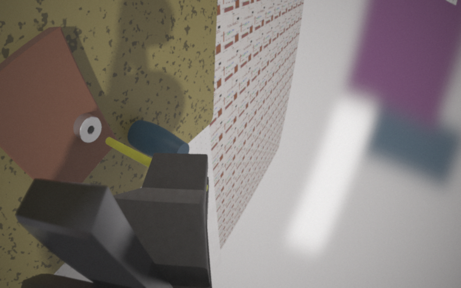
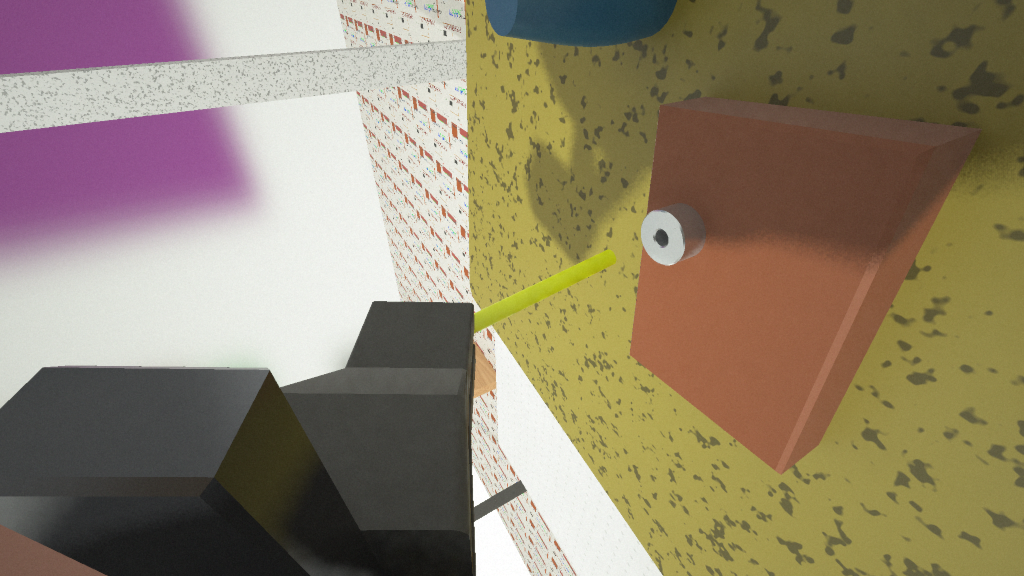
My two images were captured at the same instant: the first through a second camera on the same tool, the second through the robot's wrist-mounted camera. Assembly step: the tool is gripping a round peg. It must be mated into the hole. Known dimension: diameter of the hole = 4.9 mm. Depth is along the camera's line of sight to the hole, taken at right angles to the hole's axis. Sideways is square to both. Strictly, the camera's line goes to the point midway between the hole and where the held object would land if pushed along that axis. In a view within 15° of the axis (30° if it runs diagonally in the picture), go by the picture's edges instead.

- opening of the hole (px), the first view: [91, 130]
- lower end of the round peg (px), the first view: [108, 140]
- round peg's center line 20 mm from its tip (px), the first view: [130, 152]
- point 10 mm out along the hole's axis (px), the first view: [100, 135]
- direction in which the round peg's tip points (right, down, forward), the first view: [-0.86, -0.29, 0.42]
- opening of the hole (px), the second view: [660, 238]
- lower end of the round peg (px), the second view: [610, 256]
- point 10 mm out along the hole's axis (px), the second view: [634, 247]
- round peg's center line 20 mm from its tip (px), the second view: [549, 286]
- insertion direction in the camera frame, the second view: [0.86, -0.30, 0.40]
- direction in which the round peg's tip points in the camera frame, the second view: [0.84, -0.39, 0.36]
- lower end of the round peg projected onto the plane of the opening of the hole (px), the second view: [661, 238]
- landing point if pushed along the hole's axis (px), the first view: [91, 130]
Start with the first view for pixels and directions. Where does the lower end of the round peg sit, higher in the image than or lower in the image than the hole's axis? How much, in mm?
0.3 mm lower
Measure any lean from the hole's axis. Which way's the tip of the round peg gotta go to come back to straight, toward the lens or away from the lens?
Toward
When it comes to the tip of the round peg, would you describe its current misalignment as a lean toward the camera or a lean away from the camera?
Away
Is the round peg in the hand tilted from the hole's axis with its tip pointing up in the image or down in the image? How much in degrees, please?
1° down
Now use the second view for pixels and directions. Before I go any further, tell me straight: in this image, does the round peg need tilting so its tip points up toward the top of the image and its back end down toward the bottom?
No
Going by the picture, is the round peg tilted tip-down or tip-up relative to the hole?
tip-up
